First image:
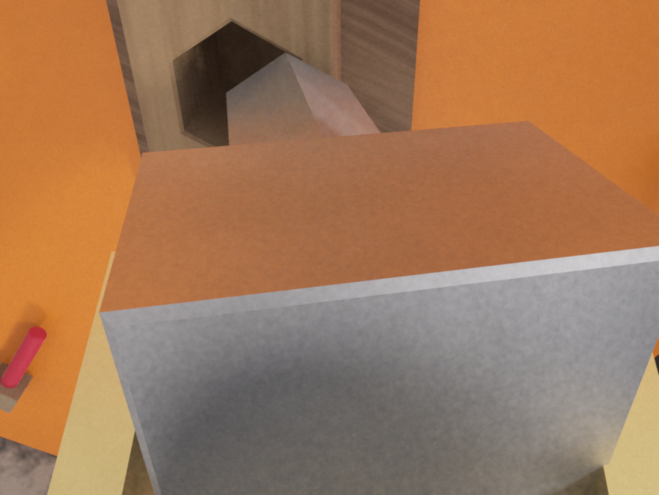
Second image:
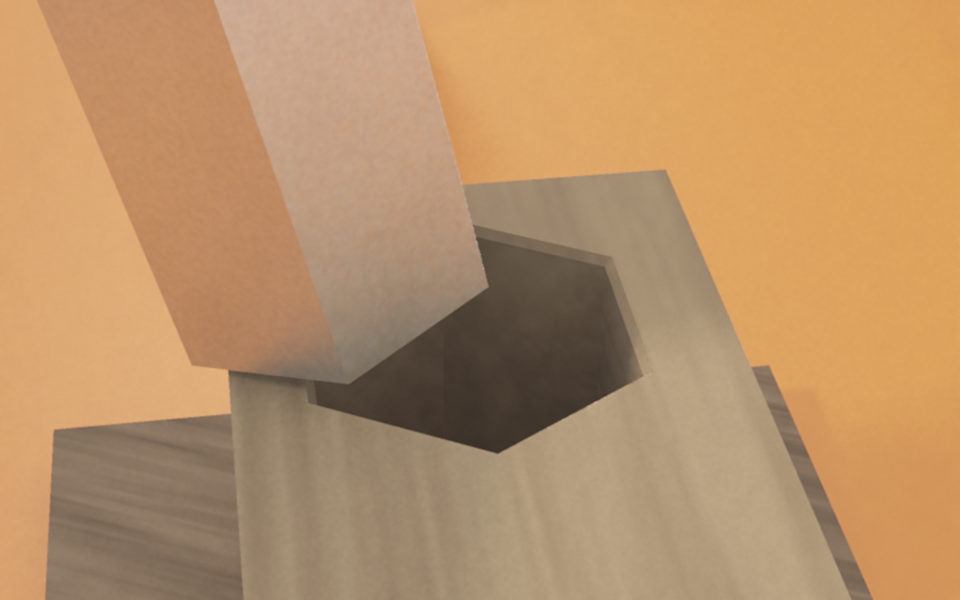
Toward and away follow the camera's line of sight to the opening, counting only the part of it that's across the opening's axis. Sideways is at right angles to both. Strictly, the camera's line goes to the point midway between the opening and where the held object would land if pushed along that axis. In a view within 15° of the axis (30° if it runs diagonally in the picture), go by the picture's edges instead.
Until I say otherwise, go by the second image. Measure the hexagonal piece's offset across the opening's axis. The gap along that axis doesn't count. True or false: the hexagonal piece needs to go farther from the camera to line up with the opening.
False
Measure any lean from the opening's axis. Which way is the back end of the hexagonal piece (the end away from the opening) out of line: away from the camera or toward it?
Toward it
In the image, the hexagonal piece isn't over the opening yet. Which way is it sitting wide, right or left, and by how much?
Left, 16 mm
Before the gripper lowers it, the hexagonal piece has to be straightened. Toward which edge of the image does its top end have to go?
Right
